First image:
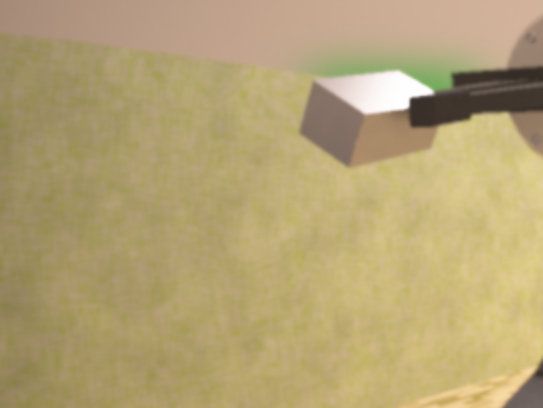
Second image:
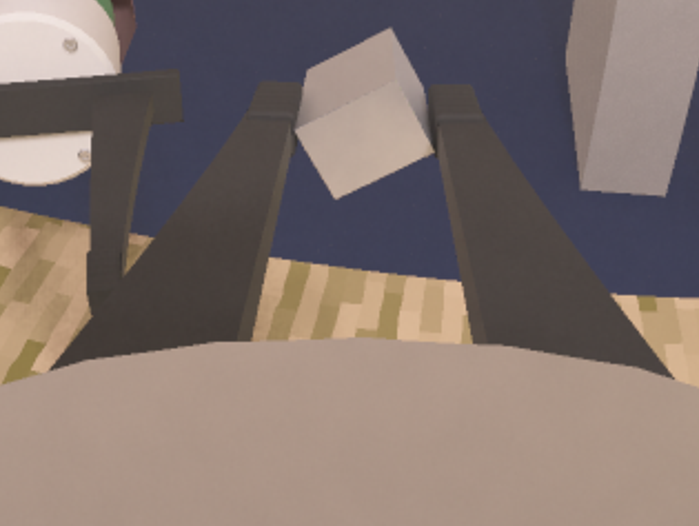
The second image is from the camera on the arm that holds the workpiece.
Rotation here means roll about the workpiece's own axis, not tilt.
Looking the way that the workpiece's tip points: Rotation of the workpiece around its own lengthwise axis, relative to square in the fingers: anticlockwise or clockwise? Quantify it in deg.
Anticlockwise, 28.6°

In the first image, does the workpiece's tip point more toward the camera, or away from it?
Toward
